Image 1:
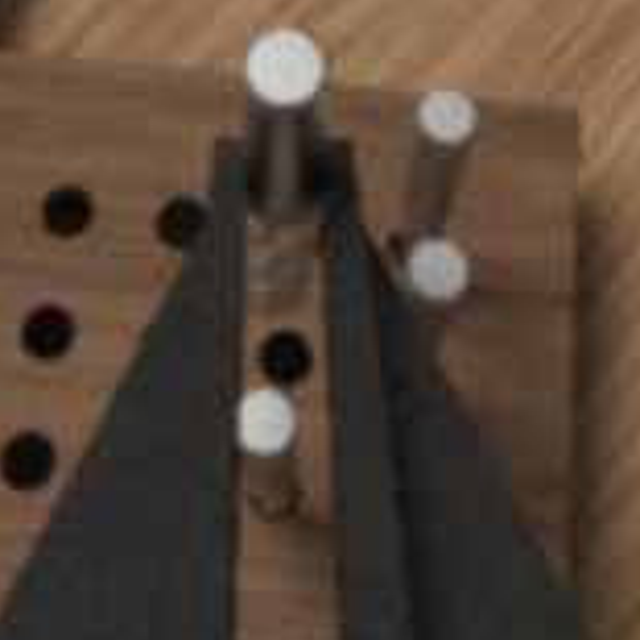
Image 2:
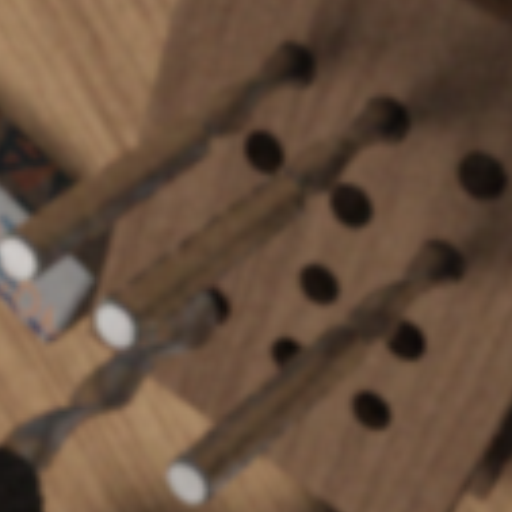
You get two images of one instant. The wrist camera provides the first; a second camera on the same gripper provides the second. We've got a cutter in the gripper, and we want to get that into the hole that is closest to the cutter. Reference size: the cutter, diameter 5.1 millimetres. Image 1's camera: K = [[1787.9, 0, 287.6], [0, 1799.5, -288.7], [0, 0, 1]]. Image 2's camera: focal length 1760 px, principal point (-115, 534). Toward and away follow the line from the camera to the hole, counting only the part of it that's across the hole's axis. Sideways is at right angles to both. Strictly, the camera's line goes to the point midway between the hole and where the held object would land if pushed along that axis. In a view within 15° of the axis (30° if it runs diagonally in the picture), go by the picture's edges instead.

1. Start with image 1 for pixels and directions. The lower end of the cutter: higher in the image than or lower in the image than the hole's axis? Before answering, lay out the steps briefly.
Leading end at (281, 296), hole at (285, 358)
Gap along the axis ≈ 26.1 mm
Pushed straight in, it lands at (284, 349)
Its miss has a component of 8.3 px up in the image
Scale that way ≈ 10.72 px/mm
Offset = 8.3 / 10.72 = 0.8 mm
Final answer: Higher
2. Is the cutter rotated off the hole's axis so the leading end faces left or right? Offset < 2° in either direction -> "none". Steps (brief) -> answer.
Leading end at (281, 296)
50 mm back along its center line: (284, 129)
If it were straight, that would be at (275, 134)
The difference has a component of 9.1 px right
At about 16.32 px/mm, that's 9.1 / 16.32 = 0.6 mm
Its tail end leans asin(0.6 / 50) = 1° that way, so its leading end points left
Final answer: none
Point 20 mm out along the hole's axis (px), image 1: (284, 319)
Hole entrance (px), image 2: (350, 206)
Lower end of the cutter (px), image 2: (206, 313)
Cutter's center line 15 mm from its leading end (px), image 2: (117, 382)
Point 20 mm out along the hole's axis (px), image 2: (247, 288)
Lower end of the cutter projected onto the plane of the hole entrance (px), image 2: (344, 204)
